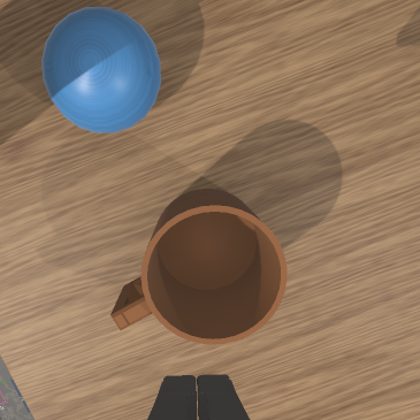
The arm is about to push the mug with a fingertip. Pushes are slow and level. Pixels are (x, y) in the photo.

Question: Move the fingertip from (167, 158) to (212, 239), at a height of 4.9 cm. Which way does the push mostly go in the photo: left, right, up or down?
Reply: down

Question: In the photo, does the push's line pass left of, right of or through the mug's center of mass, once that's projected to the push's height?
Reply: Right of it

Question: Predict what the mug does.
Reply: It slides, and turns clockwise by about 25° (seen from above).
